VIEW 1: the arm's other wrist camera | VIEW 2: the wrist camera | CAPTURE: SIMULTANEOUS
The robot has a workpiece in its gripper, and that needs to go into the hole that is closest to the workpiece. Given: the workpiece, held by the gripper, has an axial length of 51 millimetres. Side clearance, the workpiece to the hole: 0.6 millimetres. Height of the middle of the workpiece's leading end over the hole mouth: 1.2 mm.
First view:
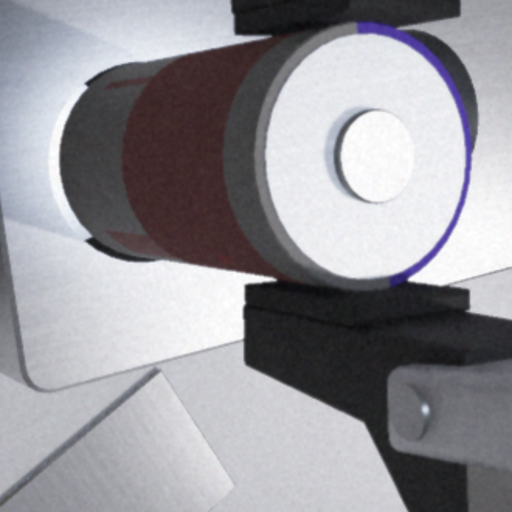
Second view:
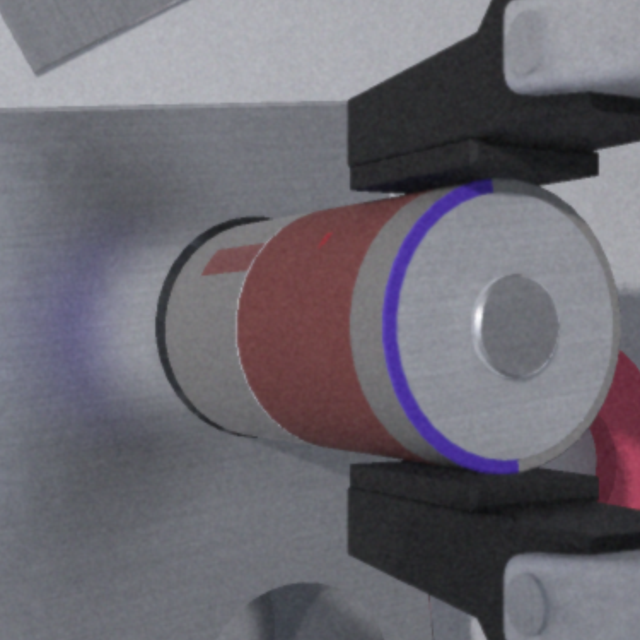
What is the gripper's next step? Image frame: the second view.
It's lined up and straight, so guide it straight in.
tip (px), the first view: (149, 159)
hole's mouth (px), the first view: (145, 162)
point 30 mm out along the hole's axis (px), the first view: (258, 161)
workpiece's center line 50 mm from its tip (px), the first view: (370, 156)
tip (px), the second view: (263, 329)
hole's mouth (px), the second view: (259, 327)
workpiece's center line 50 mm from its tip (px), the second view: (511, 326)
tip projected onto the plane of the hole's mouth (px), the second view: (259, 329)
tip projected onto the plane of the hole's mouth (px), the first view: (145, 159)
